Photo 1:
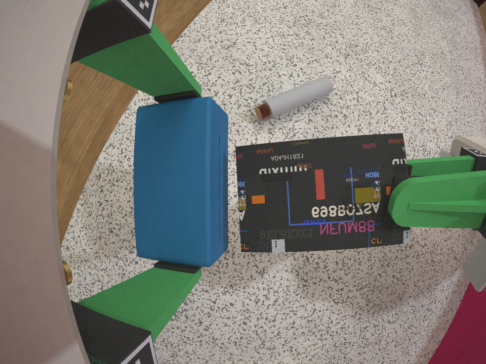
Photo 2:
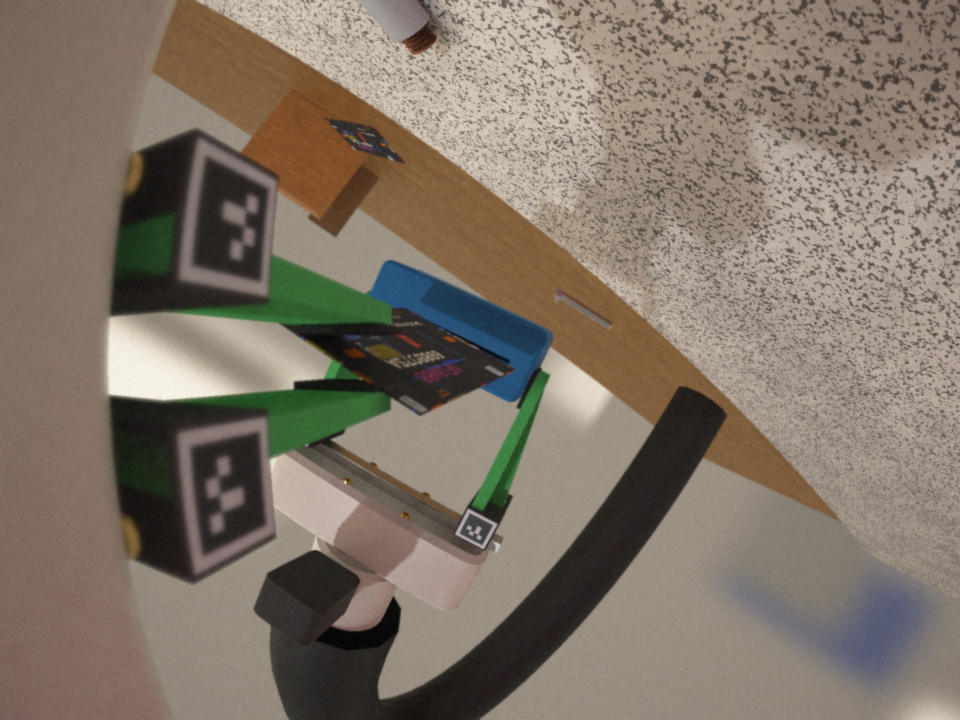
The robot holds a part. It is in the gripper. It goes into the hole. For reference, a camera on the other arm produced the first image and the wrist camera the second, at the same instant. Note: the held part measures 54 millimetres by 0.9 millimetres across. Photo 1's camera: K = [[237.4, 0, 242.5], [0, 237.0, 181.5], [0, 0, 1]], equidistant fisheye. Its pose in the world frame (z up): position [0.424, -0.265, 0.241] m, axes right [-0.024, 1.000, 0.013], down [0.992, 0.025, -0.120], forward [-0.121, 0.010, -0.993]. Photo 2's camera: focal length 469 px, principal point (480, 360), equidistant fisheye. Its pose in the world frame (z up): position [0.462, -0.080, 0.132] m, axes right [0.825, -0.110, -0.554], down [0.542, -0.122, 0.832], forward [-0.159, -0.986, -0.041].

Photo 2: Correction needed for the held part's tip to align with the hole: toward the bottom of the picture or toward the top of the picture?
Up

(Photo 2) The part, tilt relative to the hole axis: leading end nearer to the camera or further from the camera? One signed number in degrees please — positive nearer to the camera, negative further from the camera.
6

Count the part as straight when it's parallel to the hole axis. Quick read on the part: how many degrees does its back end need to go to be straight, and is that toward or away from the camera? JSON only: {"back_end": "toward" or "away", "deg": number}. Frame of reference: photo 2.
{"back_end": "toward", "deg": 6}

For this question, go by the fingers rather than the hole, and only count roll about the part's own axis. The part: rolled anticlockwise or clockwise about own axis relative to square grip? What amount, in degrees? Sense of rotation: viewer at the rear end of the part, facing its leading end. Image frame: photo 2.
Clockwise, 28 degrees

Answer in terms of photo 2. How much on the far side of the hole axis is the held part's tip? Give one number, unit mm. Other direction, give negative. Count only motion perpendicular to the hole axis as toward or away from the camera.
-5.0

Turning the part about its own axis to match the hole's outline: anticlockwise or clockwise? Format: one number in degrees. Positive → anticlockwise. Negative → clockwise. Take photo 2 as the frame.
2

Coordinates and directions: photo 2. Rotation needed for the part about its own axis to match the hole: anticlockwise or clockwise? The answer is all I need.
Anticlockwise

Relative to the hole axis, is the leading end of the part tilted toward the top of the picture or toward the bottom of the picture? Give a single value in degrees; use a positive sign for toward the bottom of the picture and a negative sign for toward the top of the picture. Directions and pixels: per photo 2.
-3
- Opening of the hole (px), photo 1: (219, 189)
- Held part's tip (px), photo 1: (238, 199)
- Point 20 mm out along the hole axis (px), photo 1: (258, 189)
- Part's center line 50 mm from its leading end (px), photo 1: (339, 193)
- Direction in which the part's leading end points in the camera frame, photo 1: [-0.96, 0.07, 0.28]
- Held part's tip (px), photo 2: (458, 338)
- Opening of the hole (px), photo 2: (452, 334)
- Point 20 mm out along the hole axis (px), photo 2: (438, 334)
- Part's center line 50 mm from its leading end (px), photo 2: (400, 346)
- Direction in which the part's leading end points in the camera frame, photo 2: [0.32, -0.10, 0.94]
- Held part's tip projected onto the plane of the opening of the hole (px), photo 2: (464, 338)
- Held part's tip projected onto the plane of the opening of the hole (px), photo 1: (219, 199)

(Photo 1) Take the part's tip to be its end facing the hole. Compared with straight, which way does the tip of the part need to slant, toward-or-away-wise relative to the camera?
Toward the camera
